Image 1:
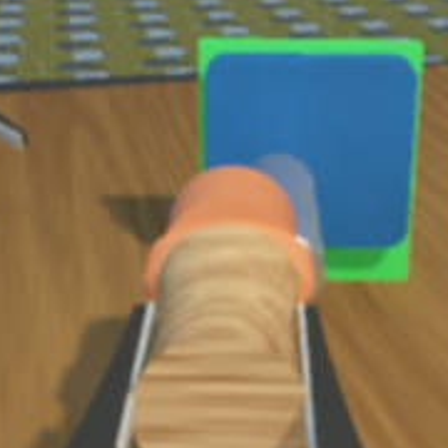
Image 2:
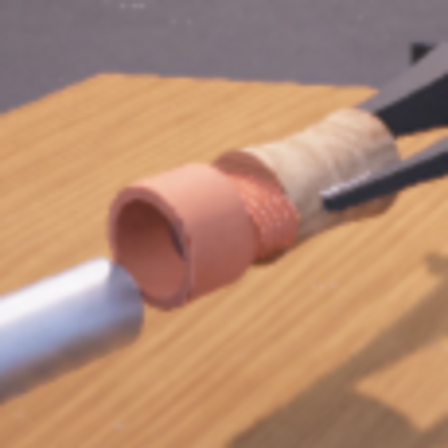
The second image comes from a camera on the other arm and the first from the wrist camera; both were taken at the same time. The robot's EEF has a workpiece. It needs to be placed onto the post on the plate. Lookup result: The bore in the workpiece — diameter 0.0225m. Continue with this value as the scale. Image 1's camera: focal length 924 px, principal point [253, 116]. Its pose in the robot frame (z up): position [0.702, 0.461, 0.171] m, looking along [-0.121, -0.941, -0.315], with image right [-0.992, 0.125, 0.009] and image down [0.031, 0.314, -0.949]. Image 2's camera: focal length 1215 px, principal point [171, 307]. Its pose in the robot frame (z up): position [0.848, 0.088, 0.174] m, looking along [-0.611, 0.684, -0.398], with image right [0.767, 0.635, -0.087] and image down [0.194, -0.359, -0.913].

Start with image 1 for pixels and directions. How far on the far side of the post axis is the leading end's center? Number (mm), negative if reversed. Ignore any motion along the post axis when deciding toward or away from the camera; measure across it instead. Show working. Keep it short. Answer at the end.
Image 1: leading end at [232, 223], post at [281, 279]
Image 2: leading end at [148, 249], post at [119, 299]
Let g be the gap along the axis, d the offset away from image 1's camera, and s the offset to the right in image 1
s ≈ -11.4 mm
In image 1 it looks -13.0 mm out along the axis: 0.48 g + 0.88 d + 0.05 s = -13.0
In image 2 it looks 10.2 mm out along the axis: 0.82 g - 0.27 d - 0.5 s = 10.2
Solving: g = 0.7 mm, d = -14.5 mm
Answer: -14.5
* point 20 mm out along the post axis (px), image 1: [283, 324]
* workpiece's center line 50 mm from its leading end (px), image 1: [224, 343]
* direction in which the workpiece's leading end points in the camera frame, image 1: [0.01, -0.32, 0.95]
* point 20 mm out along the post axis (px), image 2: [182, 271]
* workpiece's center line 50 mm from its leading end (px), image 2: [303, 186]
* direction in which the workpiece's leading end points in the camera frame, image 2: [-0.73, 0.33, -0.60]
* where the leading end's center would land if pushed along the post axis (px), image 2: [146, 250]
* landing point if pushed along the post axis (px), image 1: [232, 222]
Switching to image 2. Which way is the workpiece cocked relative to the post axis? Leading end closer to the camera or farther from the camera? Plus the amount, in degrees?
0°
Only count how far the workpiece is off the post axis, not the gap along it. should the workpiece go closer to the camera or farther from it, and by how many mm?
farther from the camera, 16.9 mm
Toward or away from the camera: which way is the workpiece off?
Toward the camera
